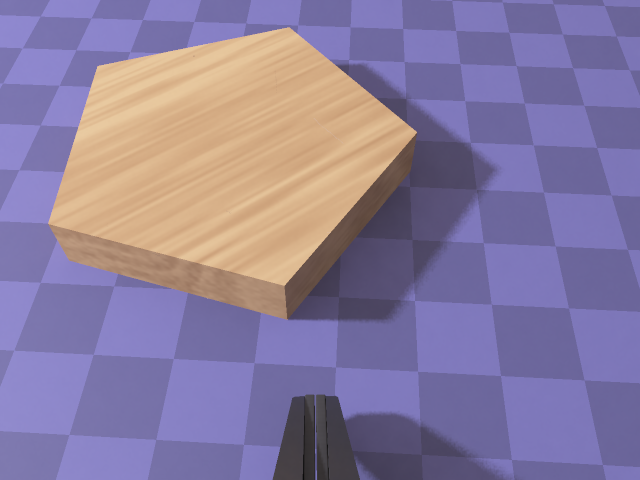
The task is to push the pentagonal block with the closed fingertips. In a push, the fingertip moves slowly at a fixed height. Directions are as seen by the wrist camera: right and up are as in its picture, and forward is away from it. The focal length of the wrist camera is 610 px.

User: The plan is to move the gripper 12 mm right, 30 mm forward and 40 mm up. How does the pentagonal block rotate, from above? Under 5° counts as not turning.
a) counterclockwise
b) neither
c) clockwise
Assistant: a
